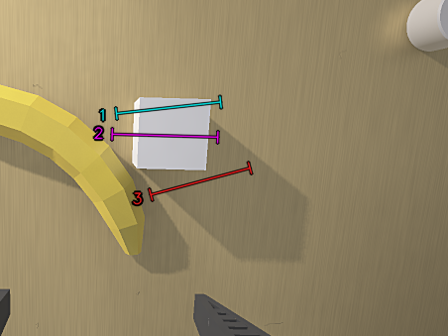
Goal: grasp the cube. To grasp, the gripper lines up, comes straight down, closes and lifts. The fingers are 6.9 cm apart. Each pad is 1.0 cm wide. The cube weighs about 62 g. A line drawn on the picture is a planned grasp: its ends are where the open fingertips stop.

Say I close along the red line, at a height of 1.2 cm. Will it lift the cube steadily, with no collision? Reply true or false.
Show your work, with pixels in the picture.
Open fingertips: (150, 194) and (249, 168)
Way in: clear.
Between the pads: nothing. They close 0.7 cm to the side of it.
Answer: false
